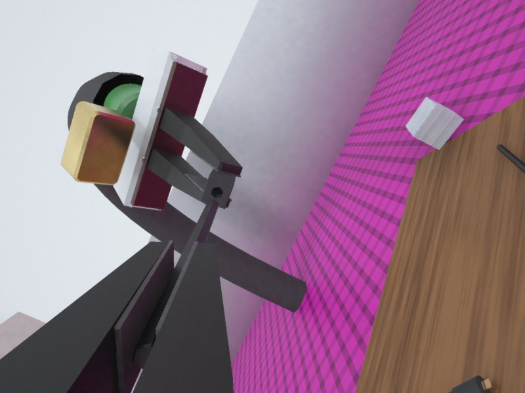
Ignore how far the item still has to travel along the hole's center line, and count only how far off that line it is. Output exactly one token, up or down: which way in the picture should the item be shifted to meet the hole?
up
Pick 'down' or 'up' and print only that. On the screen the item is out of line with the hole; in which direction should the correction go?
up
